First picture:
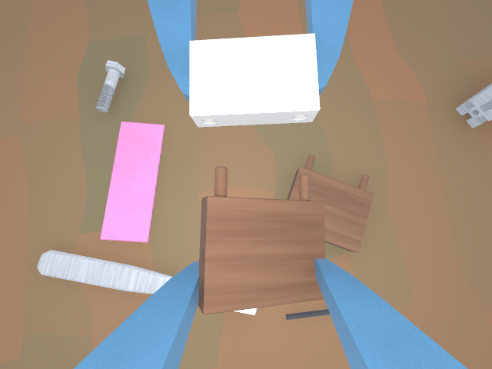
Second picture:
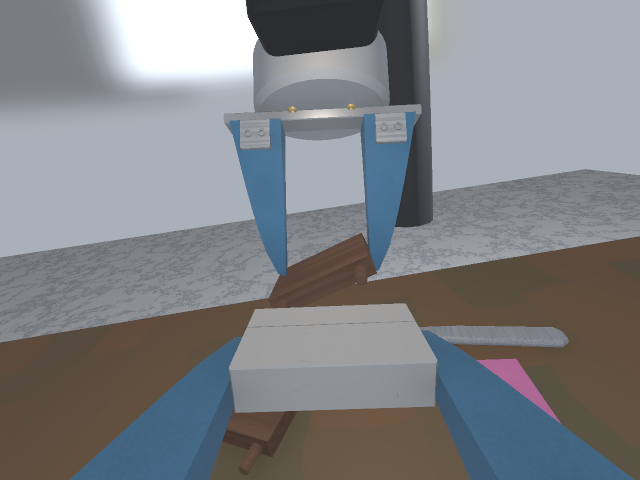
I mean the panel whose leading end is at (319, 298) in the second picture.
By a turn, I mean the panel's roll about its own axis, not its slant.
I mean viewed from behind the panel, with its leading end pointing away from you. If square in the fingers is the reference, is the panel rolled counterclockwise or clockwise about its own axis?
Clockwise
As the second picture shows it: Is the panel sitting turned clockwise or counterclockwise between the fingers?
Counterclockwise
